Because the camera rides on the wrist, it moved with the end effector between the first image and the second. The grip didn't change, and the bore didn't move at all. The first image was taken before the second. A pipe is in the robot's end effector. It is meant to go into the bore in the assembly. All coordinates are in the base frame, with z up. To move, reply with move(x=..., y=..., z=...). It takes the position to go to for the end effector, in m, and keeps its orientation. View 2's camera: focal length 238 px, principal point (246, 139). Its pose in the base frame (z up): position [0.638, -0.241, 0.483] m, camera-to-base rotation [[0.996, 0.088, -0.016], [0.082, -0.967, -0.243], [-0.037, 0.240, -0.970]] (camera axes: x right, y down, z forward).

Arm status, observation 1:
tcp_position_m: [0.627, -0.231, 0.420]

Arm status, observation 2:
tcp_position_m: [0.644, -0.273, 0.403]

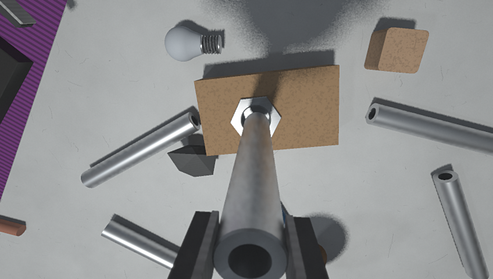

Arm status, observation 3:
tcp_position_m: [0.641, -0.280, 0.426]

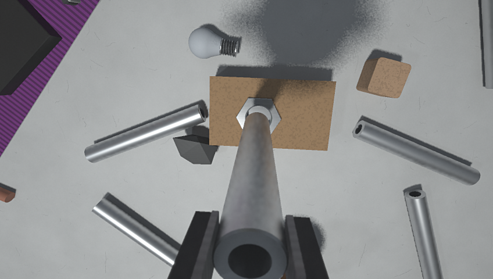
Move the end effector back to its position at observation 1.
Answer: move(x=0.627, y=-0.231, z=0.420)
